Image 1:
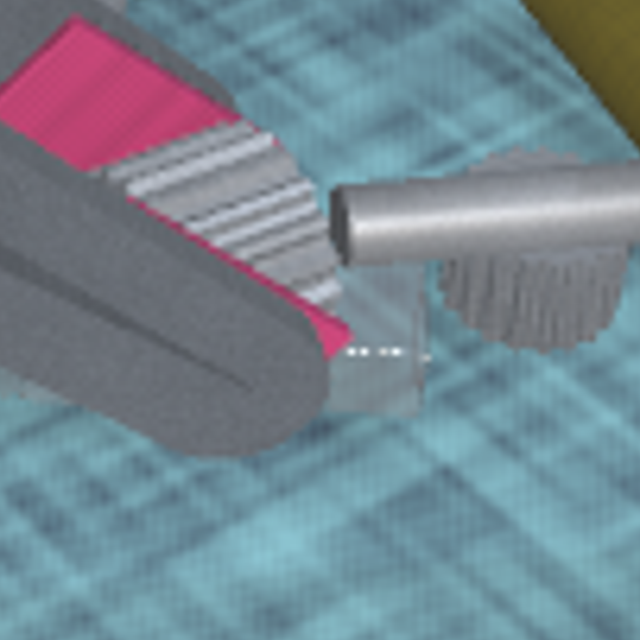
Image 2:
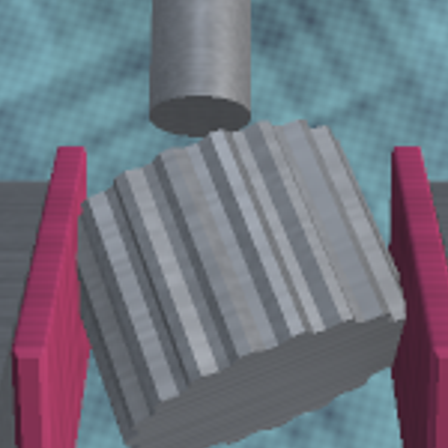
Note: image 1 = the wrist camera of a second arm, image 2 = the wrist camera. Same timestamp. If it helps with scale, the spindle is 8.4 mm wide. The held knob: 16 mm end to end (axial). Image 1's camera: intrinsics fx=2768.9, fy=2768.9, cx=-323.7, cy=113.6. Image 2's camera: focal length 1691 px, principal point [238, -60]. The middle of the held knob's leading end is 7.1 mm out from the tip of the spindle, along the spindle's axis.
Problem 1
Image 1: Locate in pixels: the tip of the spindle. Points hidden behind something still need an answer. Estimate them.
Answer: [339, 226]
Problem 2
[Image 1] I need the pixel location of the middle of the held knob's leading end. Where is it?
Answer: [270, 233]
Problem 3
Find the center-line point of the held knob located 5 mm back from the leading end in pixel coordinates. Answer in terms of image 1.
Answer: [227, 249]
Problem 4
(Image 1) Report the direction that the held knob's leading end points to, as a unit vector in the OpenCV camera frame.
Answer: [0.91, -0.30, 0.30]
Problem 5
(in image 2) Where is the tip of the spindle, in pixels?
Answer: [200, 117]
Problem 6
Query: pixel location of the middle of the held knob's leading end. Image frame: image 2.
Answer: [200, 198]
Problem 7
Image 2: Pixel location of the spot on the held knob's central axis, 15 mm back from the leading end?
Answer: [269, 372]
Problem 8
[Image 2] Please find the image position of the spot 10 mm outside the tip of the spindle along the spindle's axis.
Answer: [198, 233]
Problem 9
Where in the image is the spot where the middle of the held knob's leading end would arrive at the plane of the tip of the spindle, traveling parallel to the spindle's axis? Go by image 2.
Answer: [201, 116]
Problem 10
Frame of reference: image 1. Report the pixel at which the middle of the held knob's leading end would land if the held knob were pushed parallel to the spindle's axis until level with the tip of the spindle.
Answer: [340, 227]
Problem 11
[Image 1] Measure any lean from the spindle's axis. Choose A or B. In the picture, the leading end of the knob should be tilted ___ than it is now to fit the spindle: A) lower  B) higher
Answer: A
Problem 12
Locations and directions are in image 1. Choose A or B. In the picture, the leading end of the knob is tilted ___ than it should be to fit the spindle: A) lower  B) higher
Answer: B
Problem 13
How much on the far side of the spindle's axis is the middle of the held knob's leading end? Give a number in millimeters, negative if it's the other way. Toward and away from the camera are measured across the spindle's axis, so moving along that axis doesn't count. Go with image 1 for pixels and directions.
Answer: -0.1
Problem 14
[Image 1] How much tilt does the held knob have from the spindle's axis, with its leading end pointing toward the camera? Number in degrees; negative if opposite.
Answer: -15.8
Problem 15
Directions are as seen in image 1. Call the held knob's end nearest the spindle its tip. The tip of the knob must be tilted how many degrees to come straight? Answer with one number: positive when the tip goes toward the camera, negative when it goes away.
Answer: +15.8°
